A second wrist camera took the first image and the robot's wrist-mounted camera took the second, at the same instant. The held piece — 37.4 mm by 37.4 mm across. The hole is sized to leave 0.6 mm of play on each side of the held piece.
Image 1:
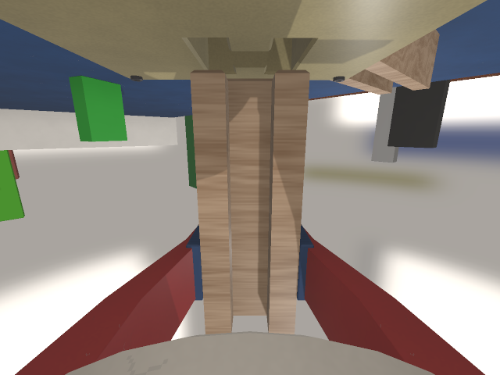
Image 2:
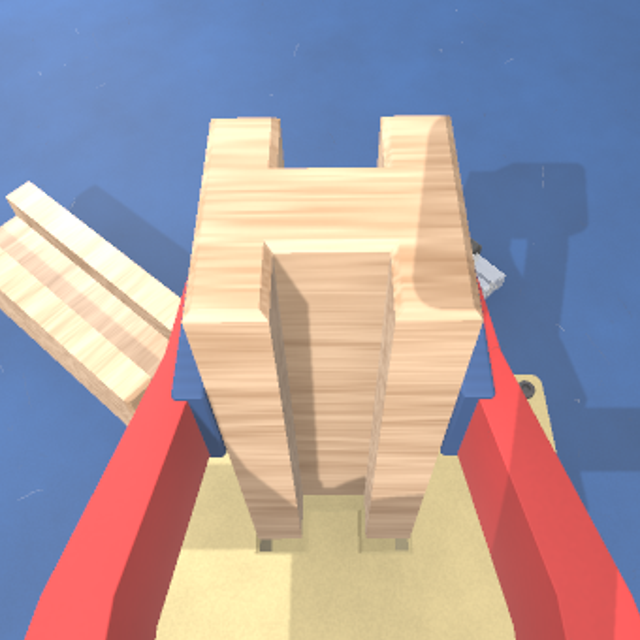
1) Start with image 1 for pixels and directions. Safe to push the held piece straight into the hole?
Yes. It's lined up and straight, so guide it straight in.
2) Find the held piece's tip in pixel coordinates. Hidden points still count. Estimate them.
[249, 82]
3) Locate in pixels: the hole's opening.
[249, 60]
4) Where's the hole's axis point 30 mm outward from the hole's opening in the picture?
[249, 139]
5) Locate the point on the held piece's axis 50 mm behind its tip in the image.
[249, 203]
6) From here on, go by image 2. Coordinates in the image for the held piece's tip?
[333, 466]
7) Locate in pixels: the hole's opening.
[333, 476]
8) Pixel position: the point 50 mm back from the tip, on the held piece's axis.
[332, 379]
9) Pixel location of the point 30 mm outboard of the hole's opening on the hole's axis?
[333, 433]
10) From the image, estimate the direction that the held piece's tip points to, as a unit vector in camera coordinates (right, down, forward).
[0.02, 0.57, 0.82]
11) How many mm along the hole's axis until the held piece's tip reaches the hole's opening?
8 mm
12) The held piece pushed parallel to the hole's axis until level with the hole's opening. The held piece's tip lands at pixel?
[333, 477]
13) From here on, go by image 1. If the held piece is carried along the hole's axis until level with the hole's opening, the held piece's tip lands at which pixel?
[250, 60]
